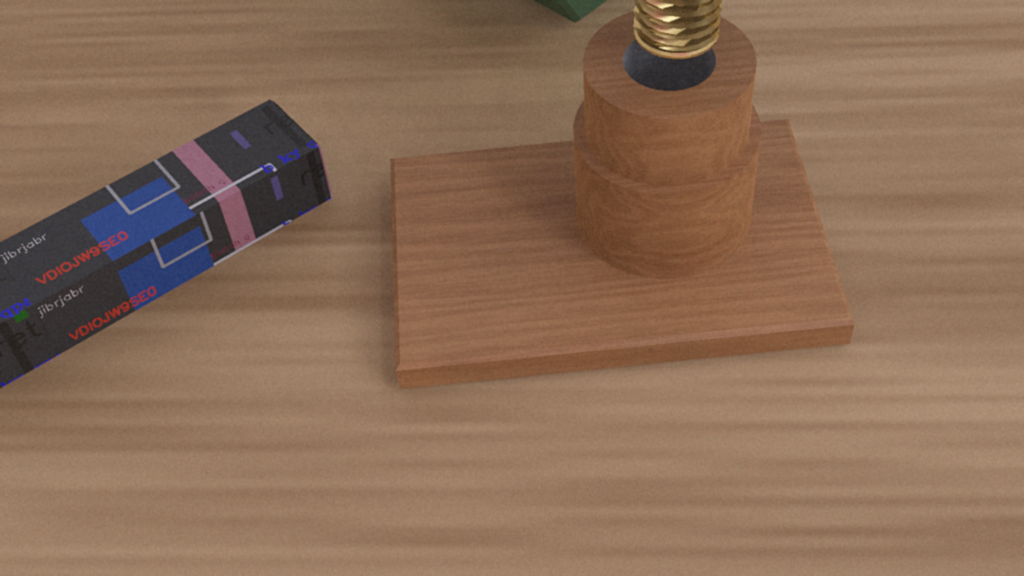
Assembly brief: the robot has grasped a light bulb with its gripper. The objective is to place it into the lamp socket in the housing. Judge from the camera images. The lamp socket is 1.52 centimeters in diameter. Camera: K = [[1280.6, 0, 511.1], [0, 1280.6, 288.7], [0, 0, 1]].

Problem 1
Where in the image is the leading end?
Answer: (675, 35)
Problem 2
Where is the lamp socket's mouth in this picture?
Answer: (669, 60)
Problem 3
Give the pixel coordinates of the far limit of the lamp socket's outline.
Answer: (670, 30)
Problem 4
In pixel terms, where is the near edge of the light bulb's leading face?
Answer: (674, 60)
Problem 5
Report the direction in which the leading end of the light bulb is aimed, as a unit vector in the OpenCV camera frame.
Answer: [0.03, 0.68, 0.73]
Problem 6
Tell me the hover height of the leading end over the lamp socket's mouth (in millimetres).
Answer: 5.3
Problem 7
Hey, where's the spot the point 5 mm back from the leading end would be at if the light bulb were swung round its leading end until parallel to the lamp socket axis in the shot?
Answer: (677, 9)
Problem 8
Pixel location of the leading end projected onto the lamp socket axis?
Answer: (670, 34)
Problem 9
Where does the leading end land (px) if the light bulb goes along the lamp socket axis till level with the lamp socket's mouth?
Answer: (674, 60)
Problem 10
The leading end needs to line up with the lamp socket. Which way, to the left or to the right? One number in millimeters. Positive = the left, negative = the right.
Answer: +0.9
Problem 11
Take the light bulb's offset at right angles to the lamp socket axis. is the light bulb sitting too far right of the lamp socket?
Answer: yes
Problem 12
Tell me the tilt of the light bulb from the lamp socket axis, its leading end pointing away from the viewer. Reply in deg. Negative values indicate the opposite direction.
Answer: -3
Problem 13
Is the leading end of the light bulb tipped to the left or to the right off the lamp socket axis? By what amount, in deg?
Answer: 1° left
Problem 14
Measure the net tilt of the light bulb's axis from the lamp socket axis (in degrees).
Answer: 4
